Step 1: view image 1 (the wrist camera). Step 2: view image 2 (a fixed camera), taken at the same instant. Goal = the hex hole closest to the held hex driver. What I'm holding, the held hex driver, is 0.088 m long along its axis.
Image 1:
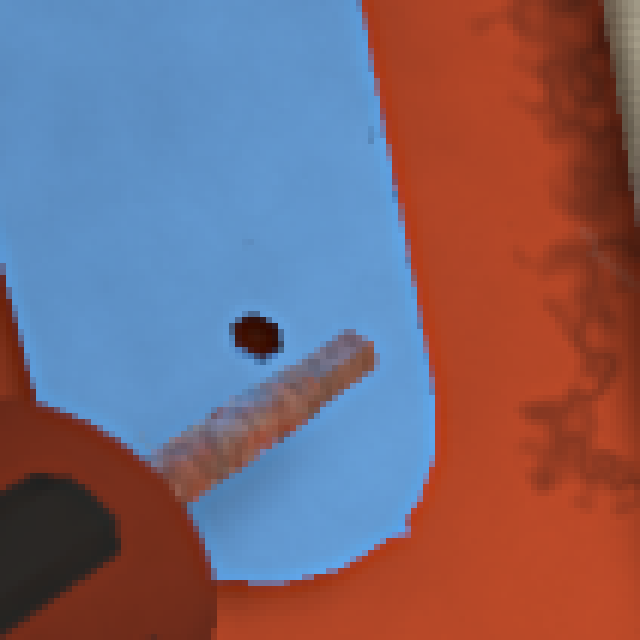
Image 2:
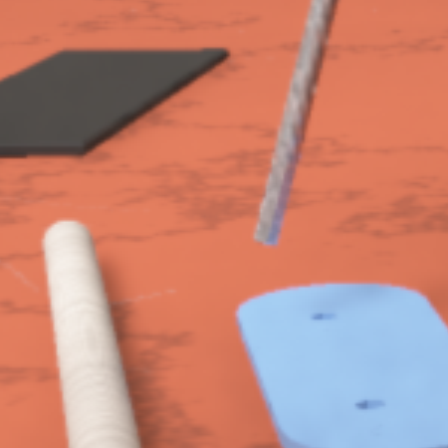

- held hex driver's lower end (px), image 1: (355, 353)
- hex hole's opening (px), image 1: (256, 338)
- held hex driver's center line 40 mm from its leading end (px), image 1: (65, 549)
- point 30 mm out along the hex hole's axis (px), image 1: (212, 447)
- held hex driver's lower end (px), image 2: (265, 242)
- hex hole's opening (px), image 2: (323, 316)
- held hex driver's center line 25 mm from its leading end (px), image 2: (313, 49)
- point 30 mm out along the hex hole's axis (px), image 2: (309, 83)
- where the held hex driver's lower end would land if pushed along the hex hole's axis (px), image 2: (270, 322)
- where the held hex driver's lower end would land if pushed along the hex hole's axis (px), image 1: (362, 321)

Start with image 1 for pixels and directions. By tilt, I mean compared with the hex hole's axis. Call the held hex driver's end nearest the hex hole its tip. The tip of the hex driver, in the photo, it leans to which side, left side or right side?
right

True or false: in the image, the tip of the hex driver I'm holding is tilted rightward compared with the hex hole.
True

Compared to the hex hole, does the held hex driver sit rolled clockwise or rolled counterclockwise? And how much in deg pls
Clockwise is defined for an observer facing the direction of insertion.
Can't tell exactly from this view: somewhere between 8° clockwise and 21° counterclockwise. A closer look or another angle would help.

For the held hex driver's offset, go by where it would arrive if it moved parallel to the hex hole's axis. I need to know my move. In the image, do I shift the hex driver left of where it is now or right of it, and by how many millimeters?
Left of it, 6.7 mm

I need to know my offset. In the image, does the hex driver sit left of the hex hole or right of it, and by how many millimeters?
Right of it, 6.7 mm

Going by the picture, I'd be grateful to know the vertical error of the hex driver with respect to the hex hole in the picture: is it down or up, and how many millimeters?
Up, 0.7 mm

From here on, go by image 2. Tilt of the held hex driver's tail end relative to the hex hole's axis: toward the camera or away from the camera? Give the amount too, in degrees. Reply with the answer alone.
away, 3°
